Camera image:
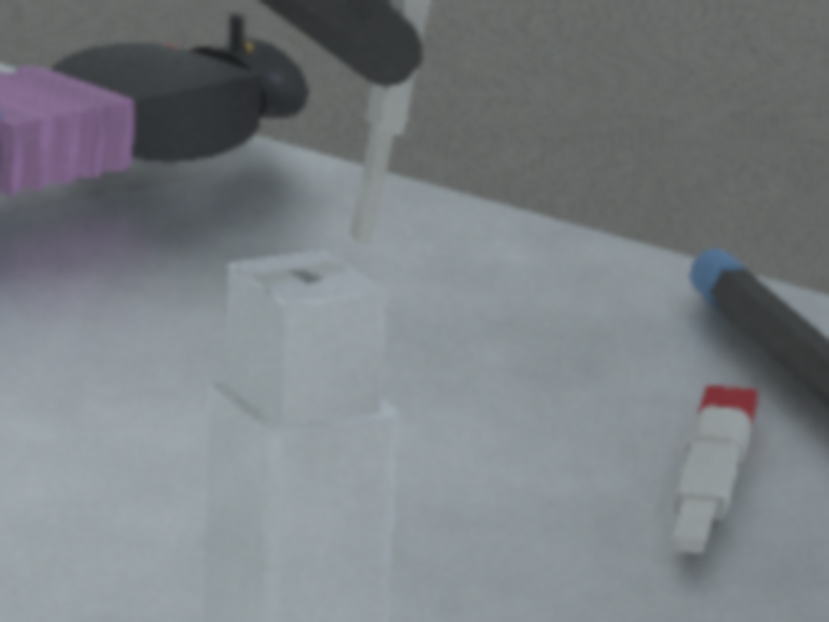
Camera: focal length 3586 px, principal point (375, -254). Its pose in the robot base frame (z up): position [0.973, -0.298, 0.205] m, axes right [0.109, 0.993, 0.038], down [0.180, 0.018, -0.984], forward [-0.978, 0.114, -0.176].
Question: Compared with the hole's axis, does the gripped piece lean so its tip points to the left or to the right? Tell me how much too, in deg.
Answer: Left, 9.1°
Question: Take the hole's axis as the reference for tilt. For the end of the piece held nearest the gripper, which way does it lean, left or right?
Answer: right
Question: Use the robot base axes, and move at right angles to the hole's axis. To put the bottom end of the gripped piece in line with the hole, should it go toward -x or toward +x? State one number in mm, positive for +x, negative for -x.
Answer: 4.9
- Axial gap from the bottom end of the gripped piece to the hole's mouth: 3.2 mm
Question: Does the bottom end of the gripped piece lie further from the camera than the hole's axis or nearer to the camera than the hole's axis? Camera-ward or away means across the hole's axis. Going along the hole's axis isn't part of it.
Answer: Further
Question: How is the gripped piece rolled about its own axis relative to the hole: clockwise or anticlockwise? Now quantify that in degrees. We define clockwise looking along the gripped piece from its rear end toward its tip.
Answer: Unclear from this view: probably between 46.0° clockwise and 4.0° clockwise. A closer look or another angle would help.
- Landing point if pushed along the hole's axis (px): (359, 263)
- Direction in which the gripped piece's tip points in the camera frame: [-0.20, 0.98, 0.10]
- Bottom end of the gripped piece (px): (360, 240)
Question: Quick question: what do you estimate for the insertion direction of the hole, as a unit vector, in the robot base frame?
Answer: [0.00, 0.00, -1.00]
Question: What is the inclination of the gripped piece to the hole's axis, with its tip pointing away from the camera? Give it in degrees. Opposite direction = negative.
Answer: -4.1
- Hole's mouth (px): (307, 275)
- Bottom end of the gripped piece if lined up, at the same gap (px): (307, 251)
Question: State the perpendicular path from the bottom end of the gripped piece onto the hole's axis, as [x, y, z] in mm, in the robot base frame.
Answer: [4.9, -7.4, 0.0]
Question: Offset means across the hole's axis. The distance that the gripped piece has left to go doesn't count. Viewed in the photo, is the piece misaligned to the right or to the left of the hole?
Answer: Right
